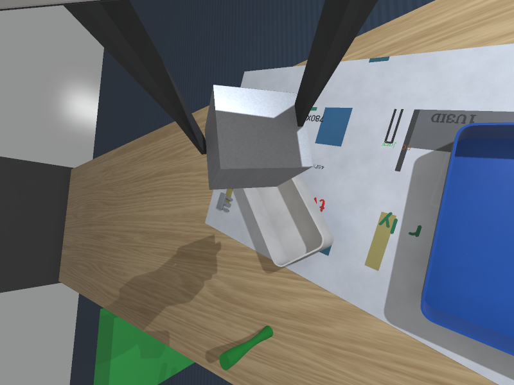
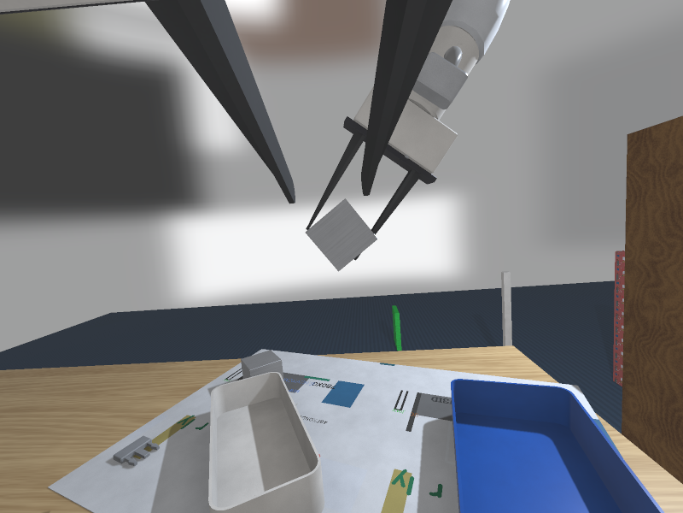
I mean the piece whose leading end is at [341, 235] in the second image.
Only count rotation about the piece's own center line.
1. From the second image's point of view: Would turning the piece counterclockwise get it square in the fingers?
Yes
